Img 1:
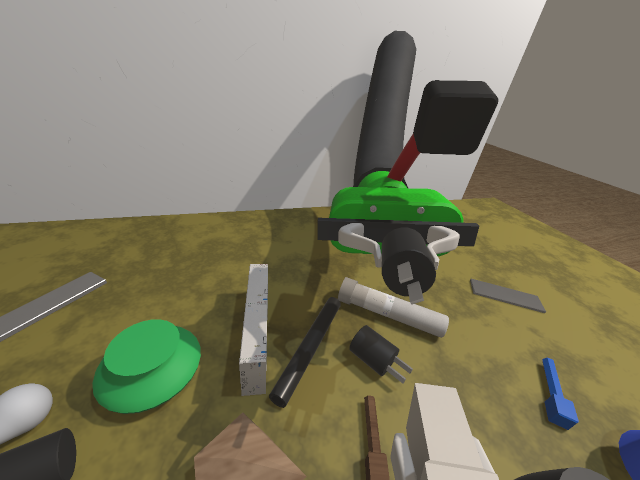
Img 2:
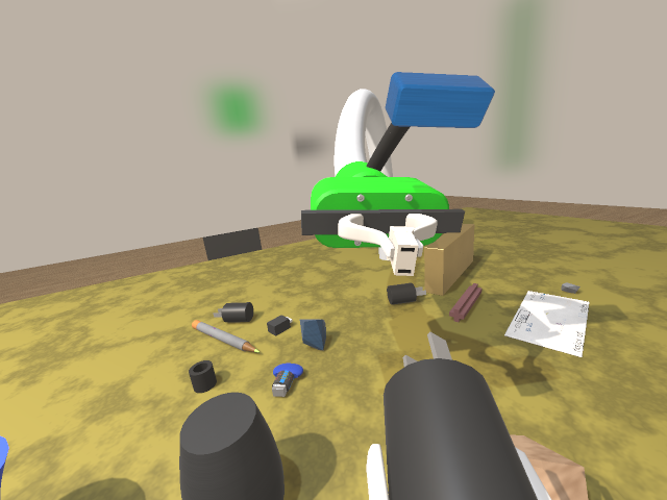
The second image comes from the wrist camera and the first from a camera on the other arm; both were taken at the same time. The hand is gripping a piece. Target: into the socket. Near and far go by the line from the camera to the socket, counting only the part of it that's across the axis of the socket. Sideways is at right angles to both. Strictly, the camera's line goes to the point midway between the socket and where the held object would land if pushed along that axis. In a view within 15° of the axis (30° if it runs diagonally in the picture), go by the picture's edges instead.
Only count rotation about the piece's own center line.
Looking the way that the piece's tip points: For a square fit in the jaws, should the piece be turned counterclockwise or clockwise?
counterclockwise
